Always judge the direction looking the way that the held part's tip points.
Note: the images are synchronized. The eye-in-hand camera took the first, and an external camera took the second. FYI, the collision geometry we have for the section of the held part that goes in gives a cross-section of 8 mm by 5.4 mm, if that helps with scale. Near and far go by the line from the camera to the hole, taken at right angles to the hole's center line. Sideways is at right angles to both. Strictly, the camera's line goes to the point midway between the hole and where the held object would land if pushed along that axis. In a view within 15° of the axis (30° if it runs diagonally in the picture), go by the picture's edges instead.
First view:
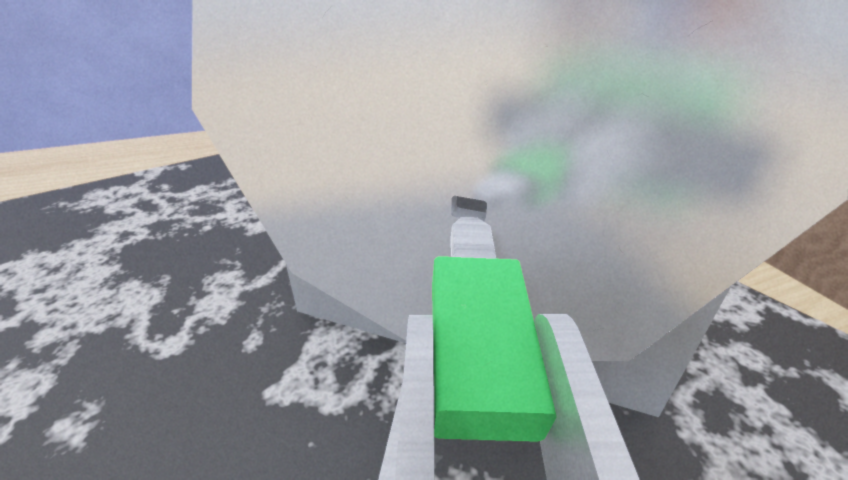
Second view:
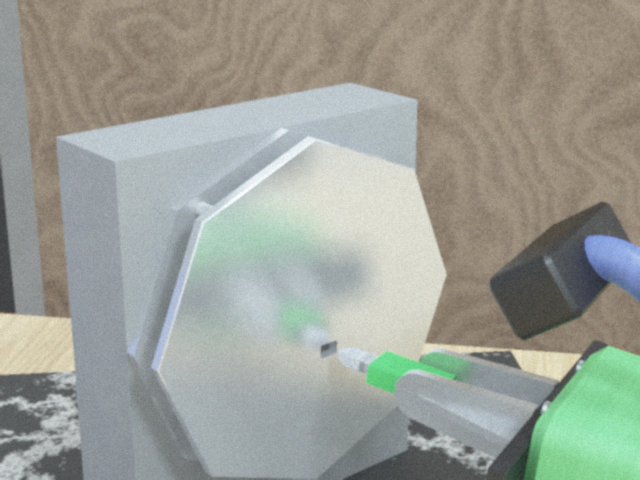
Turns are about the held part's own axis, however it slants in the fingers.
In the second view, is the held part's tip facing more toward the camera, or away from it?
away
